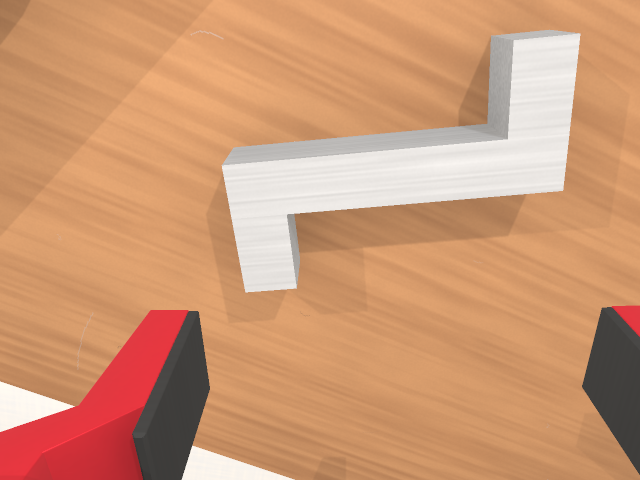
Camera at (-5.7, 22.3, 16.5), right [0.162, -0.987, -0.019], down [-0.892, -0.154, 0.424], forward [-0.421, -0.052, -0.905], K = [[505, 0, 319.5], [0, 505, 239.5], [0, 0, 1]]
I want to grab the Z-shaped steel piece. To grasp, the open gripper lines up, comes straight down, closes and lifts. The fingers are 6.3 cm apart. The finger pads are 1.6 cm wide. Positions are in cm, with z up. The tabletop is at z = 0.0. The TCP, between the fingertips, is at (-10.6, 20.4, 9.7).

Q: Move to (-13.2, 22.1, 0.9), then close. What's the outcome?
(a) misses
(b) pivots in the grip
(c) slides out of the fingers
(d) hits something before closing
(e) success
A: e

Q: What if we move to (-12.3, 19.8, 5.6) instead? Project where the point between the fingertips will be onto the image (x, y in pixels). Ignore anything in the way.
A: (386, 305)

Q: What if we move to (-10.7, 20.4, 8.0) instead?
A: (384, 297)

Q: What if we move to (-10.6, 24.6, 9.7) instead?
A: (138, 311)

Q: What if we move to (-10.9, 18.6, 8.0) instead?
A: (469, 320)
